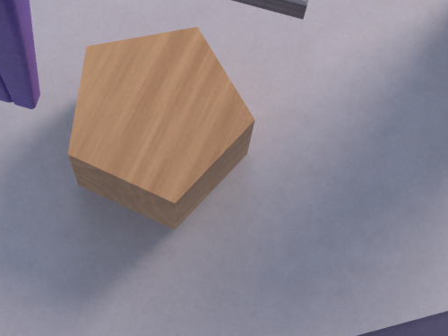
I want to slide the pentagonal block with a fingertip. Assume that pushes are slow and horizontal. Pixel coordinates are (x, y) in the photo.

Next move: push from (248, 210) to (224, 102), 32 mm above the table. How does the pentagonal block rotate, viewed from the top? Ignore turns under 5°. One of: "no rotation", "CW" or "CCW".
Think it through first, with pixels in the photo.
In the photo, it goes mostly up.
The center of mass is at (157, 126). Projected to the push's height, it's at (156, 116).
The push's line passes right of the center of mass.
Pushing up, right of the center of mass, turns it counterclockwise.
Answer: CCW
